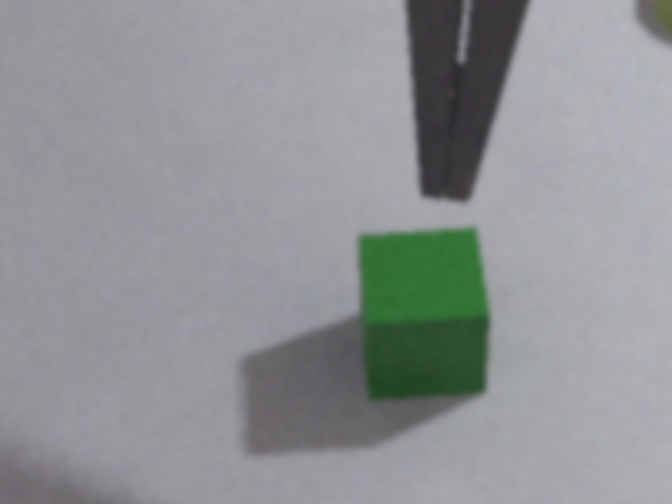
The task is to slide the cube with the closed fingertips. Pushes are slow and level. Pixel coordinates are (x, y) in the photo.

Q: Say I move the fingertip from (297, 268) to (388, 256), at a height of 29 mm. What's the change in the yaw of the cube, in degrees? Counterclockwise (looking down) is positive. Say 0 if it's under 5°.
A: -31
